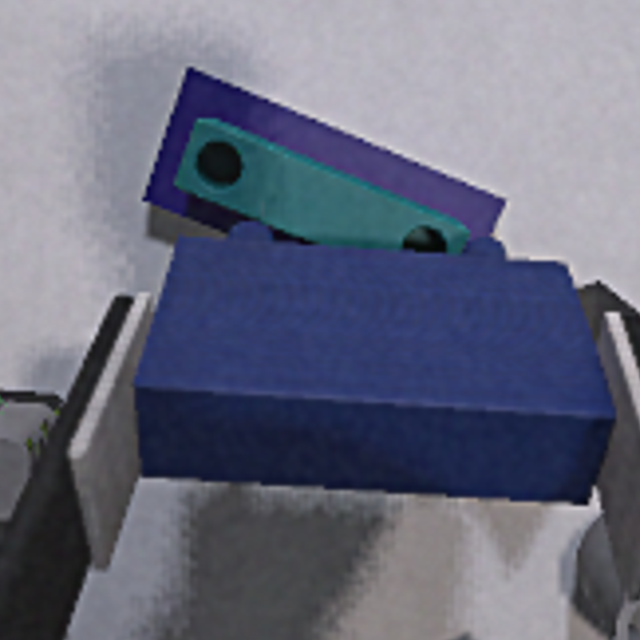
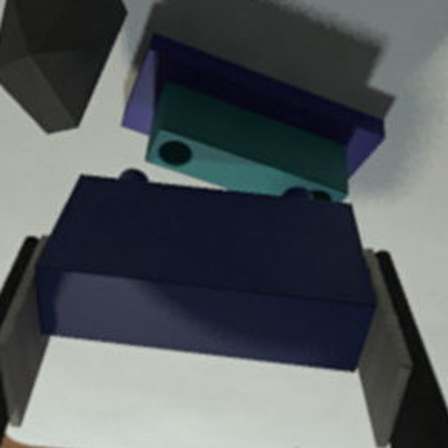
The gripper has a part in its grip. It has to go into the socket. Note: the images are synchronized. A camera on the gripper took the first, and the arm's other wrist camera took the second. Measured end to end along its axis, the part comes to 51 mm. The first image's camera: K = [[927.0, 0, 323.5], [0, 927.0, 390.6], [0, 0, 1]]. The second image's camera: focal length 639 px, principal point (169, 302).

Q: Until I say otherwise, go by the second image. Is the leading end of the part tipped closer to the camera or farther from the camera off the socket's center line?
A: farther
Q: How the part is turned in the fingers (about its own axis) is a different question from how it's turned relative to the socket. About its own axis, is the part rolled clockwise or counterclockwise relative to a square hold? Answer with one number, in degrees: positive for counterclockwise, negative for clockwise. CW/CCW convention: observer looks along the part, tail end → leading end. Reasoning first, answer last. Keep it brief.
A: Across its leading end, its midline runs from (118, 180) to (311, 201)
Square in the fingers, that would run from (118, 185) to (312, 196)
So it's rolled about 3° clockwise
So: -3
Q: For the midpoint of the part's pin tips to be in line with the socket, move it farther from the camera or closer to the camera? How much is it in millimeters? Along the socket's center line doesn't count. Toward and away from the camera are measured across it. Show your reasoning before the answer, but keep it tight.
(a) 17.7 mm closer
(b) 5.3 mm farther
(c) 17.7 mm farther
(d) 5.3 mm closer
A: Leading end at (214, 190), socket at (247, 178)
Gap along the axis ≈ 9.7 mm
Pushed straight in, it lands at (217, 161)
Its miss has a component of 14.8 px closer to the camera
Scale that way ≈ 2.81 px/mm
Offset = 14.8 / 2.81 = 5.3 mm
So: b
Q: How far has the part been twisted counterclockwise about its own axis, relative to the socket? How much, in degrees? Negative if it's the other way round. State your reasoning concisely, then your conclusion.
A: Across its leading end, its midline runs from (118, 180) to (311, 201)
Matched to the socket, that would run from (123, 153) to (301, 227)
So it's rolled about 18° counterclockwise
So: 18
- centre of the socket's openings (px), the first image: (322, 209)
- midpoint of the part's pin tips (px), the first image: (367, 247)
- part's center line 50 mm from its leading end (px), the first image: (371, 442)
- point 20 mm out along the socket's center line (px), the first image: (320, 221)
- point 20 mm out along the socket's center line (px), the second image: (243, 240)
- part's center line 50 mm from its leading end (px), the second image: (199, 317)
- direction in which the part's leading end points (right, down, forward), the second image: [0.11, -0.59, 0.80]
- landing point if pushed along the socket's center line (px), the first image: (365, 239)
